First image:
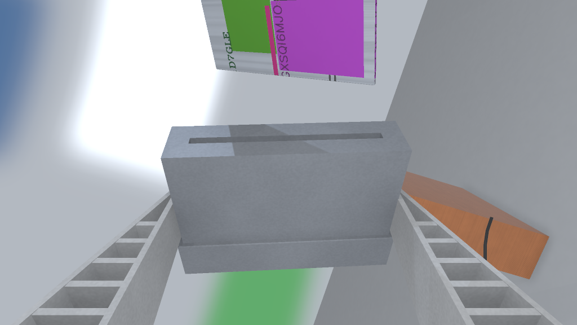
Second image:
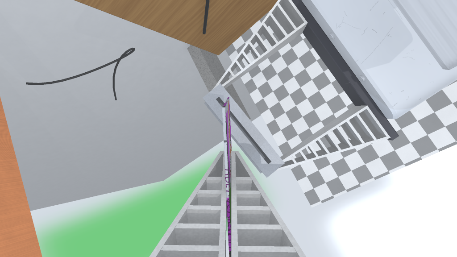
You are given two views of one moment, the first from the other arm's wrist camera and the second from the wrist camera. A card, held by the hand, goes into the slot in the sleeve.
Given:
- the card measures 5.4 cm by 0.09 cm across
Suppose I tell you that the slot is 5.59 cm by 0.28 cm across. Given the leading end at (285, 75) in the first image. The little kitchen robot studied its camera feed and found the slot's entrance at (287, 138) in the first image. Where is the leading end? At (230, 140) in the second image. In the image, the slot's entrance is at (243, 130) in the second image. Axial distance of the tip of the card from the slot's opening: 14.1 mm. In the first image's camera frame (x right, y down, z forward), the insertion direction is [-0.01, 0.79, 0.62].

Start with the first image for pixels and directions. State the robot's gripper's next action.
Tilt the card's rear end 7° right and 6° closer to the camera, pivoting on its leading end. Twist it 36° counterclockwise, as seen from its rear end. Move the card 11.0 mm closer to the camera. Then slide it straight in.
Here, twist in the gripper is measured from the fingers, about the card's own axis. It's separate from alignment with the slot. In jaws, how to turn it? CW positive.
+3°
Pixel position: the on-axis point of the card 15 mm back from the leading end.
(278, 21)
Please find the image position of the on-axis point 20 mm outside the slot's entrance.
(287, 73)
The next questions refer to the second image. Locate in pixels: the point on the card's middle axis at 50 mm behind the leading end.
(229, 162)
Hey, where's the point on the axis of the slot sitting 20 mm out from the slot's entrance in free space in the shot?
(245, 129)
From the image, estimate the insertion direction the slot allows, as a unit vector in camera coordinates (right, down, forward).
[0.01, 0.03, 1.00]
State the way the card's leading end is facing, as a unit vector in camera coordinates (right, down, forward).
[0.02, -0.14, 0.99]
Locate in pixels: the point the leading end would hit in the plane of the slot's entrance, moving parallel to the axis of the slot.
(230, 140)
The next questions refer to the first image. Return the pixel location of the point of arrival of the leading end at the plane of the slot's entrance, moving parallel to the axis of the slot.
(285, 117)
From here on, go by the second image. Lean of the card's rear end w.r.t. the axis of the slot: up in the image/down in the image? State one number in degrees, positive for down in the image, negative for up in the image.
10
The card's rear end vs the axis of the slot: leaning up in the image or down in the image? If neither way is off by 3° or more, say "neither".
down
